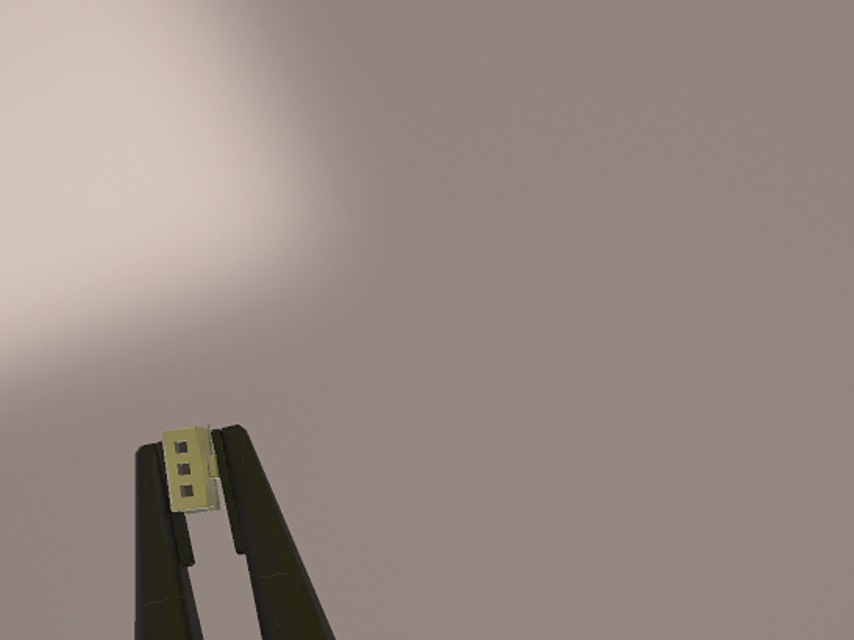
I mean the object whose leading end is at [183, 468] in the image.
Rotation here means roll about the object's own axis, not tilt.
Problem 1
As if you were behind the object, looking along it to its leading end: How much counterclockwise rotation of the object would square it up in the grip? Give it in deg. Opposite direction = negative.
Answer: -5
